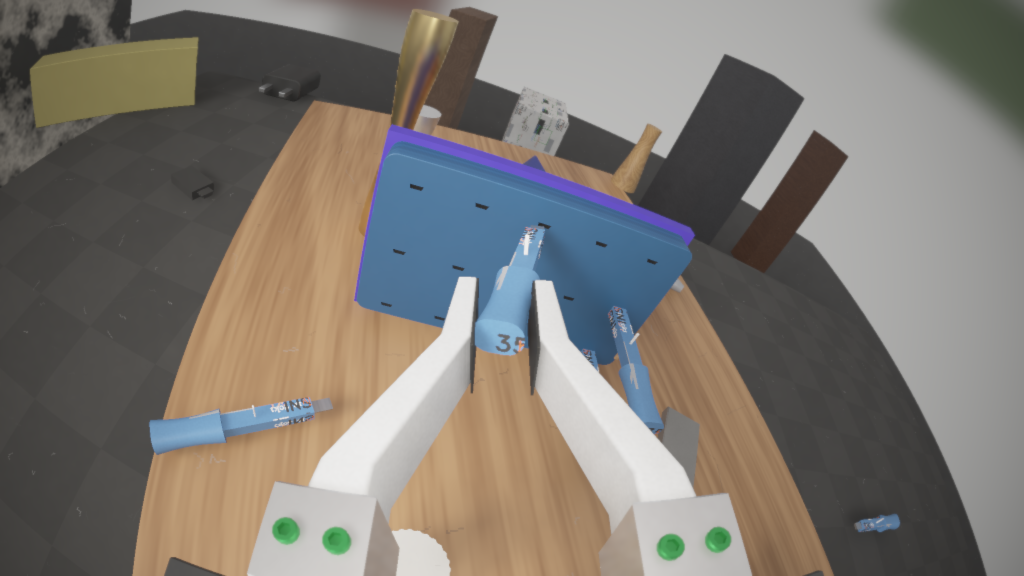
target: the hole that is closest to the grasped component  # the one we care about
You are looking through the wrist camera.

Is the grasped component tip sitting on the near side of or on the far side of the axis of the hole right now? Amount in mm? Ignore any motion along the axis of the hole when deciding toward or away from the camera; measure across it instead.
near side, 2 mm

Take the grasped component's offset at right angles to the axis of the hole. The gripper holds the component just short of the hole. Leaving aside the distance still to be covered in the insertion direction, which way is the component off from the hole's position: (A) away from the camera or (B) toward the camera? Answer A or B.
B

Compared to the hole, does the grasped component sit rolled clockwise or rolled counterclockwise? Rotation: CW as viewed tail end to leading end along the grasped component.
counterclockwise

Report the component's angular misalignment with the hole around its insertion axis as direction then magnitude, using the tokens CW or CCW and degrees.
CCW 18

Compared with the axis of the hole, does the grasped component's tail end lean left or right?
left

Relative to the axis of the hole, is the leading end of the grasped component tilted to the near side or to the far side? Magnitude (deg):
far side, 13°

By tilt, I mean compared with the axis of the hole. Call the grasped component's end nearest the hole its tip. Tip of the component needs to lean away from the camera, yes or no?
No
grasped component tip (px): (537, 227)
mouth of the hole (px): (544, 225)
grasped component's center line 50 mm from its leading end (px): (513, 295)
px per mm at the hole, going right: 2.6
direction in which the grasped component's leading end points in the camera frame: [0.18, -0.48, 0.86]
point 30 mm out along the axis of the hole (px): (551, 276)
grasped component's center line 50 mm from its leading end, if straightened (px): (550, 325)
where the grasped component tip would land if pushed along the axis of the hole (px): (536, 222)
